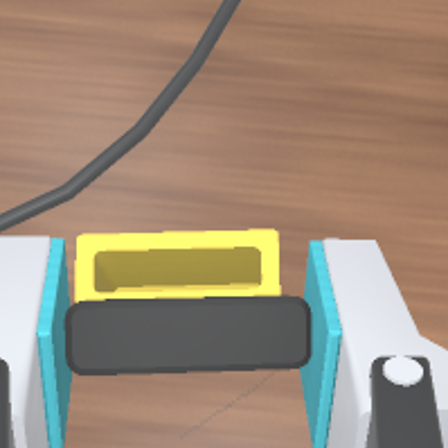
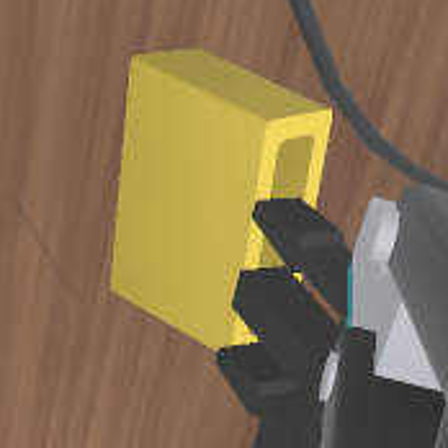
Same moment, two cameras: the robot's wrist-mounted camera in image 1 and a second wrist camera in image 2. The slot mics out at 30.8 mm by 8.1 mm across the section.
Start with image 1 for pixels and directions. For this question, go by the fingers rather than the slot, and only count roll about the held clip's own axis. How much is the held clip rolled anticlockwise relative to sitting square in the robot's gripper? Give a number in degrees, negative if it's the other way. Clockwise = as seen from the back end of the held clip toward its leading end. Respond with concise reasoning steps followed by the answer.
Across its leading end, its midline runs from (102, 327) to (257, 323)
Square in the fingers, that would run from (102, 325) to (257, 325)
So it's rolled about 1° anticlockwise
Final answer: 1
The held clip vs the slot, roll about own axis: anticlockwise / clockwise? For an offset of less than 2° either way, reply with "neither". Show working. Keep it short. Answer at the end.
Across its leading end, its midline runs from (102, 327) to (257, 323)
Matched to the slot, that would run from (102, 326) to (257, 324)
So it's rolled about 1° anticlockwise
Final answer: neither
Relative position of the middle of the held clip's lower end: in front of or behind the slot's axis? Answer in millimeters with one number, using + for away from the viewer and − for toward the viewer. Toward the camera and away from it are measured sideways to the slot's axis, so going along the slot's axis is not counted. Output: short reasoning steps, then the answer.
Image 1: leading end at (180, 325), slot at (177, 269)
Image 2: leading end at (256, 283), slot at (280, 238)
Let g be the gap along the axis, d the offset away from image 1's camera, and s the offset to the right in image 1
s ≈ -2.7 mm
In image 1 it looks -9.3 mm out along the axis: 0.34 g + 0.94 d + 0.02 s = -9.3
In image 2 it looks -0.1 mm out along the axis: 0.85 g + 0.37 d + 0.39 s = -0.1
Solving: g = 6.4 mm, d = -12.2 mm
Final answer: -12.2
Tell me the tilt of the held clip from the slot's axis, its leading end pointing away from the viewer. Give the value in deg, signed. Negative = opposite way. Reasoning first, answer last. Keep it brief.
Leading end at (180, 325)
30 mm back along its center line: (188, 333)
If it were straight, that would be at (159, 269)
The difference has a component of 66.3 px toward the viewer
At about 6.65 px/mm, that's 66.3 / 6.65 = 10.0 mm
Its back end leans asin(10.0 / 30) = 19° that way, so its leading end points away from the viewer
Final answer: 19
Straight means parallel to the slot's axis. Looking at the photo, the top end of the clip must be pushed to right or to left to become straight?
left
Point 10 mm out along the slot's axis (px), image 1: (171, 251)
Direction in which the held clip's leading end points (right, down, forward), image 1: [-0.13, -0.06, 0.99]
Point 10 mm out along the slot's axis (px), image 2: (334, 266)
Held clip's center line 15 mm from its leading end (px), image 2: (314, 351)
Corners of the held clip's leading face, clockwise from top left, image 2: (255, 199), (302, 197), (257, 357), (213, 364)
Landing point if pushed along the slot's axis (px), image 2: (221, 264)
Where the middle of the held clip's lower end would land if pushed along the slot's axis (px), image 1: (184, 334)
